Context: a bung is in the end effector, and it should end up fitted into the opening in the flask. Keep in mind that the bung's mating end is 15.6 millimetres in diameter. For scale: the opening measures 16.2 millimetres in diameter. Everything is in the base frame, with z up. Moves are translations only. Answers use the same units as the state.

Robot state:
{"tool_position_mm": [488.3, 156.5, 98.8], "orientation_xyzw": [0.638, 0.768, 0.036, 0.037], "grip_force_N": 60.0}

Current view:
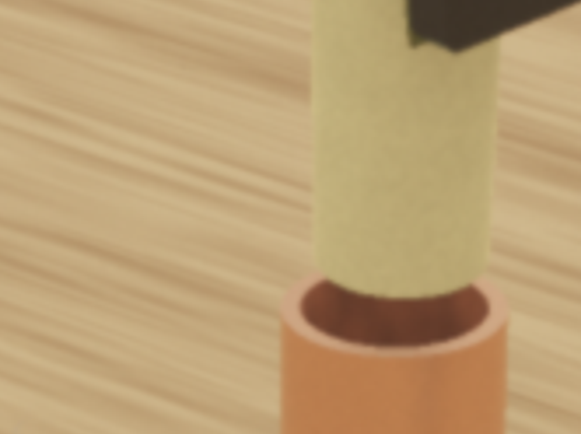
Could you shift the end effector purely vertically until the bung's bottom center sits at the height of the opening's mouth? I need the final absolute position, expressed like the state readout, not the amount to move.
[488.3, 156.5, 92.7]
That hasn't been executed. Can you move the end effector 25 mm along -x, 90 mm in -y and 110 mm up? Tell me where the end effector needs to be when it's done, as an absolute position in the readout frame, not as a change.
[463.3, 66.5, 208.8]
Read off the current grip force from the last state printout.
60.0 N
